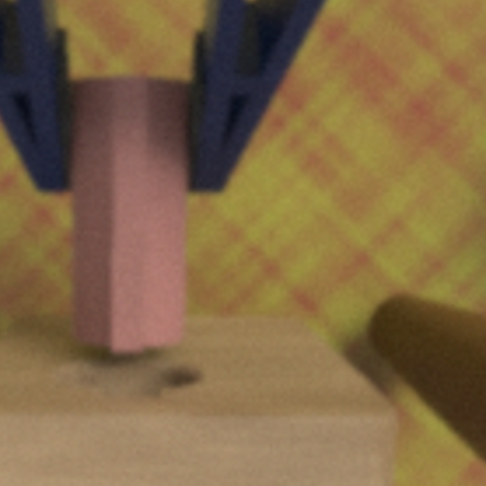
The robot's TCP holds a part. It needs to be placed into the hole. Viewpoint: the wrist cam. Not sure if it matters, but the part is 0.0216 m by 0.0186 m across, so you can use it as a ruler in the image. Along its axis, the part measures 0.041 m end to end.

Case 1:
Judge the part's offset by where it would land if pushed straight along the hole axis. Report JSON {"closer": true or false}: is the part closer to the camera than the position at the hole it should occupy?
{"closer": false}
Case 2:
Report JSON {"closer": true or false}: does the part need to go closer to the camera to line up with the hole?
{"closer": true}
